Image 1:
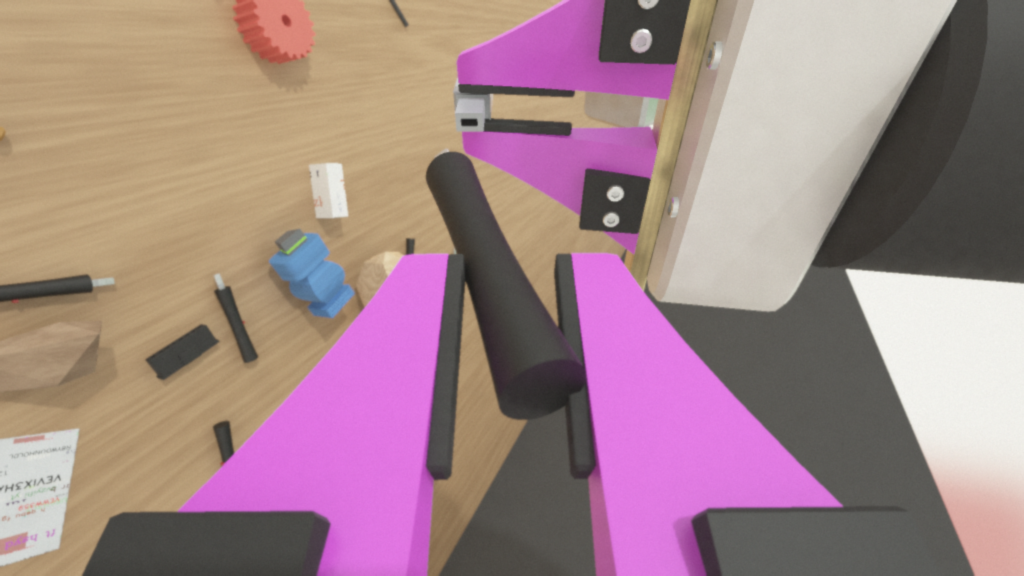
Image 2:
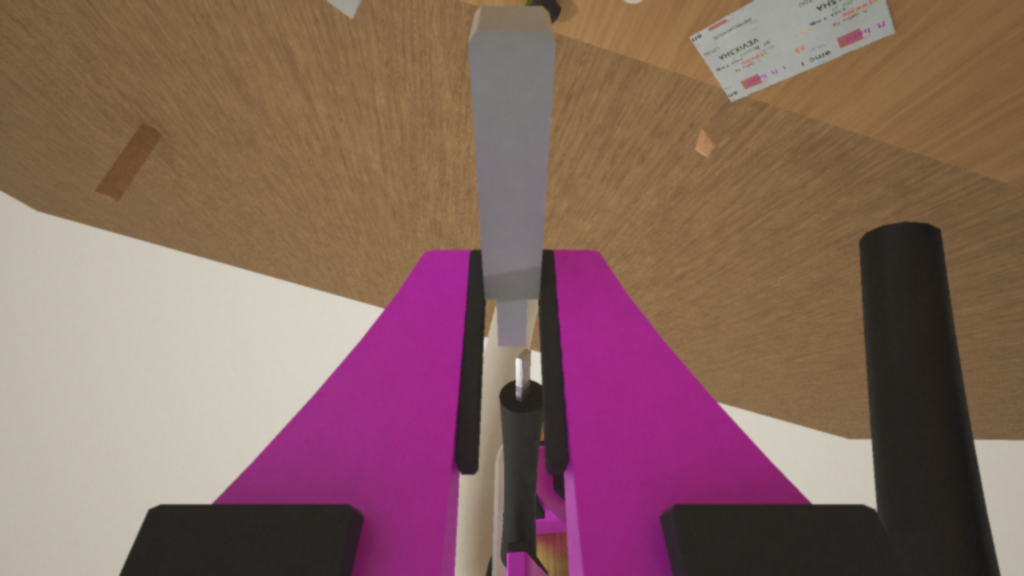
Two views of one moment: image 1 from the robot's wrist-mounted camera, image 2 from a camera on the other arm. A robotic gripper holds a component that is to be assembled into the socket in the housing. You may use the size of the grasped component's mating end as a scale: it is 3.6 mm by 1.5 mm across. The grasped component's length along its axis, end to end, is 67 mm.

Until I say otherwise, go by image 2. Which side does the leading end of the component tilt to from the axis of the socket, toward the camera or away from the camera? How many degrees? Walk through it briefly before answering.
Leading end at [523, 354]
50 mm back along its center line: [519, 513]
If it were straight, that would be at [520, 462]
The difference has a component of 54.4 px toward the camera
At about 3.91 px/mm, that's 54.4 / 3.91 = 13.9 mm
Its rear end leans asin(13.9 / 50) = 16° that way, so its leading end points away from the camera
Answer: Away, 16°
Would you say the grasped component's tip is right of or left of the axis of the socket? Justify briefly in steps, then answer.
Leading end at [523, 354], socket at [512, 330]
Gap along the axis ≈ 13.8 mm
Pushed straight in, it lands at [525, 306]
Its miss has a component of 13.1 px right
Scale that way ≈ 5.94 px/mm
Offset = 13.1 / 5.94 = 2.2 mm
Answer: Right
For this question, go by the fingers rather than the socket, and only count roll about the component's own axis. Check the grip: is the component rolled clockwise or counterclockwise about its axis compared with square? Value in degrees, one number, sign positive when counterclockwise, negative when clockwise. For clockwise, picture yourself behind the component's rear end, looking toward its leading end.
30
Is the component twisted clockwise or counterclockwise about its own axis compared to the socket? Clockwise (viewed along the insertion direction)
Counterclockwise
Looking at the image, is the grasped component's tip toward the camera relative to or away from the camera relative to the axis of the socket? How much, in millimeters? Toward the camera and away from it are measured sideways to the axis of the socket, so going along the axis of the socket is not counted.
Away, 5.4 mm
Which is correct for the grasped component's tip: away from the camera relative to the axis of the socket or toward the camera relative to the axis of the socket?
Away
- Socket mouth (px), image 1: [469, 122]
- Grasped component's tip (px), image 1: [441, 155]
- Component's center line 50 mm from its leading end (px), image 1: [501, 294]
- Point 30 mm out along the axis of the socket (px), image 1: [458, 177]
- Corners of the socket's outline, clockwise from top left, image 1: [460, 118], [477, 118], [478, 126], [461, 126]
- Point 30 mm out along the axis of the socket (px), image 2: [512, 419]
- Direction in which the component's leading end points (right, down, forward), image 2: [0.01, -0.88, -0.48]
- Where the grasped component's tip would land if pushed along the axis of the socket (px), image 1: [448, 132]
